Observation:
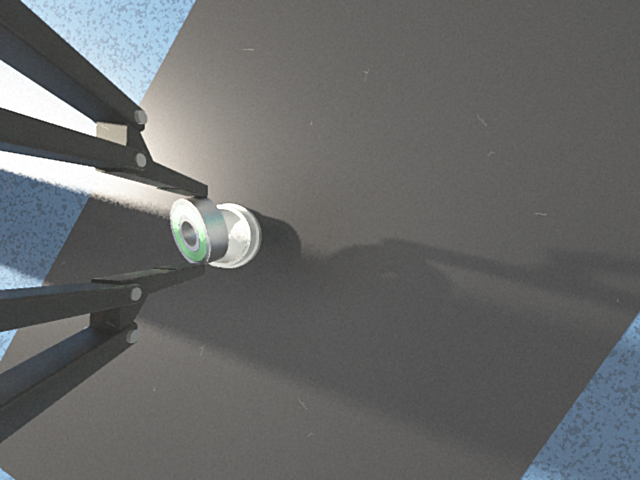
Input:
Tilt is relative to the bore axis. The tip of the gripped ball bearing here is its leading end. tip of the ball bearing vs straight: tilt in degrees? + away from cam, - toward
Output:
-31°

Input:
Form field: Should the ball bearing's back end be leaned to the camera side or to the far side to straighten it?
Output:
The back end should be leaned 31° to the camera side.

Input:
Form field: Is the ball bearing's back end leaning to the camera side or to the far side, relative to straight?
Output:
The back end leans 31° to the far side.

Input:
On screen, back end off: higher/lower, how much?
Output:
Lower, 17°

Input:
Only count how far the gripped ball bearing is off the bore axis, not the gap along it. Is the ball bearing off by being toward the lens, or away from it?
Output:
Toward the lens, 9 mm.

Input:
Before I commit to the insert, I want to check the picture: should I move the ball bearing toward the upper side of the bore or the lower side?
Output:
Move it toward the lower side in the picture.

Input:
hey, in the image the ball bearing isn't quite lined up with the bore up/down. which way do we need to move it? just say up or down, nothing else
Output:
down

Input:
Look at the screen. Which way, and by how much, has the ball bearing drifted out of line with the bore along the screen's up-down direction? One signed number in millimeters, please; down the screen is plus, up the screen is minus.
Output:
-4 mm
